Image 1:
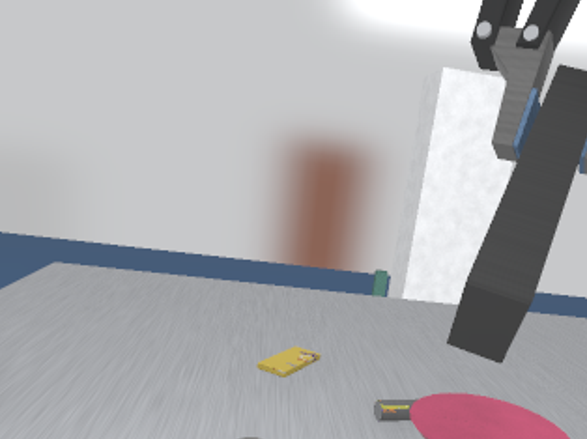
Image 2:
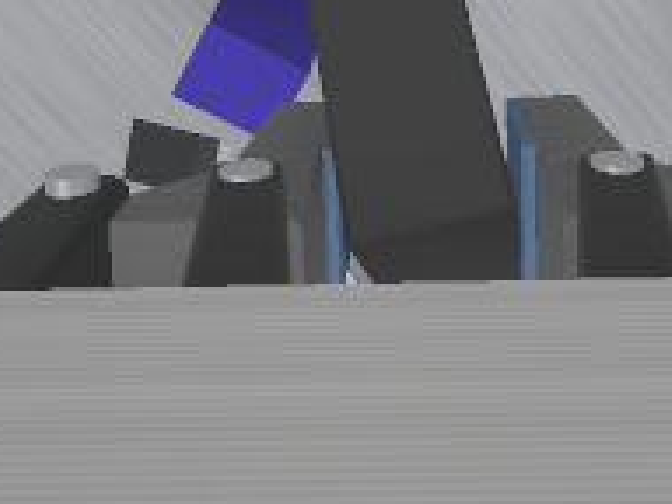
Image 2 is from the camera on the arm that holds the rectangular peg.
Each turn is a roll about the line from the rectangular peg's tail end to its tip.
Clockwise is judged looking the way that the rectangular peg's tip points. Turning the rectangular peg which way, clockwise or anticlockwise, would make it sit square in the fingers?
Clockwise

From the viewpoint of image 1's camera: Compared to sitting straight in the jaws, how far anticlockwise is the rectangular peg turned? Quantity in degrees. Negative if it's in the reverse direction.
-10

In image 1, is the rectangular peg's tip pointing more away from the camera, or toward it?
Toward

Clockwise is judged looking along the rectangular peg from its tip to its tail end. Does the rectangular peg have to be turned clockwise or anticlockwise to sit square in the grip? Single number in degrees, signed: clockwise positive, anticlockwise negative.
-10

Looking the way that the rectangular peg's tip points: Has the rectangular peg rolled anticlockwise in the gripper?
Yes
